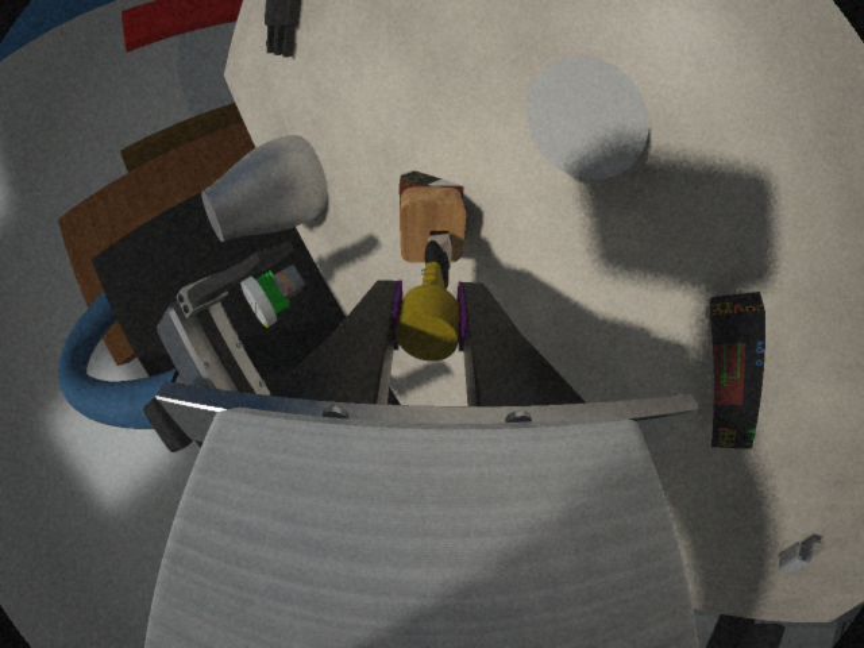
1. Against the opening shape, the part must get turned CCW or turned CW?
CW
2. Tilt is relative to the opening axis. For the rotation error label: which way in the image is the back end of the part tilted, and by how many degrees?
Left, 8°
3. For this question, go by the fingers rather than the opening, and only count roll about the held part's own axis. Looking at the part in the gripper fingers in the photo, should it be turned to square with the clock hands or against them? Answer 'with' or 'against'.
with
